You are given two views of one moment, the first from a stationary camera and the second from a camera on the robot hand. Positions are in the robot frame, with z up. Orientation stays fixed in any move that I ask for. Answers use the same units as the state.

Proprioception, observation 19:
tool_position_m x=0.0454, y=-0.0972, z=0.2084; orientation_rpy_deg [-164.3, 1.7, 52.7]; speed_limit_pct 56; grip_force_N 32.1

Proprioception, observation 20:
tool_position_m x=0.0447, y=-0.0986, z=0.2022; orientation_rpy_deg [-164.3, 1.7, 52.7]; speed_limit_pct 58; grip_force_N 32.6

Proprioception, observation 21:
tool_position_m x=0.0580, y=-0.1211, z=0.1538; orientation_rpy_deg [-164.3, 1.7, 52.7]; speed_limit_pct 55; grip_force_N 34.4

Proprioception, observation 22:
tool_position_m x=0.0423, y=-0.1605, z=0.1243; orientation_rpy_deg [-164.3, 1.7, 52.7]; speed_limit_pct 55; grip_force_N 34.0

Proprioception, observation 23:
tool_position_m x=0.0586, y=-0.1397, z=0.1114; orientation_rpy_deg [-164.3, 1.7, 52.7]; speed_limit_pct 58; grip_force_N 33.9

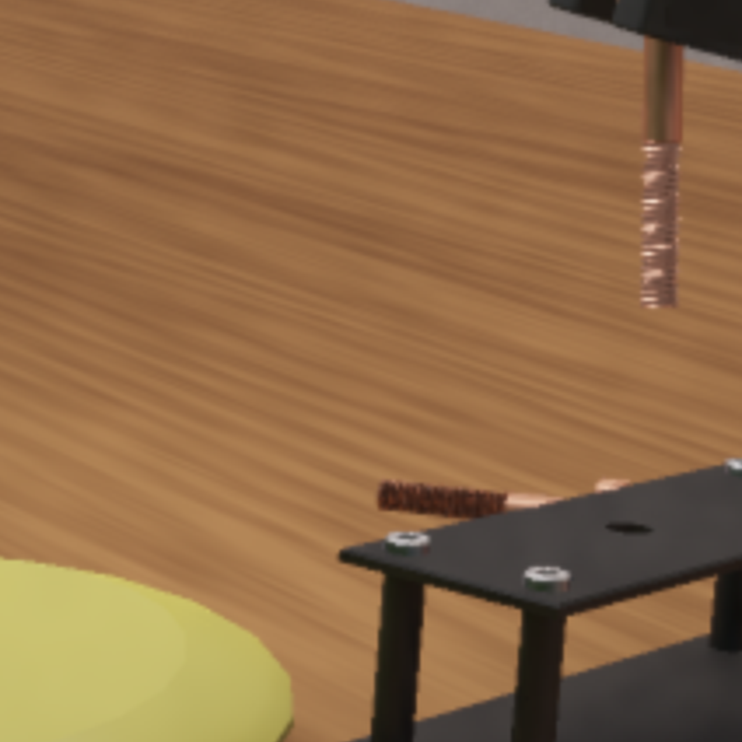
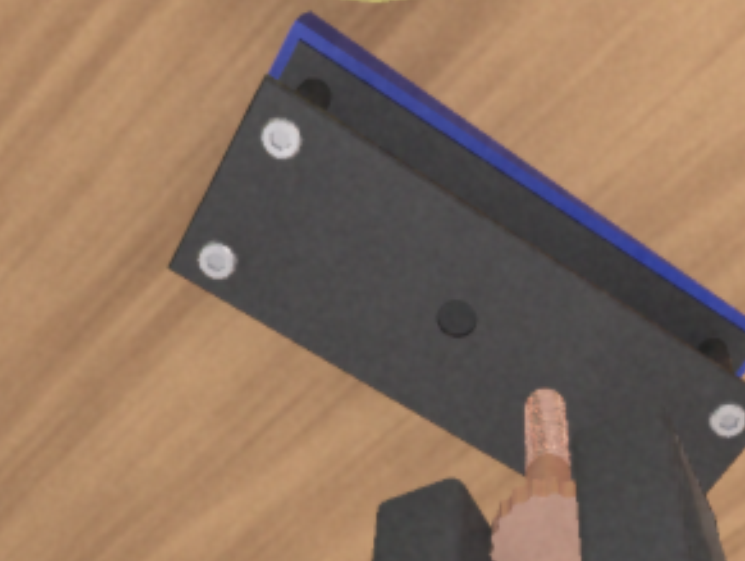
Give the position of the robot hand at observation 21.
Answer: x=0.0580, y=-0.1211, z=0.1538
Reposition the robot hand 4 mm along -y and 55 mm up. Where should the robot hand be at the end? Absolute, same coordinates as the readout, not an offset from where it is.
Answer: x=0.0586, y=-0.1437, z=0.1664
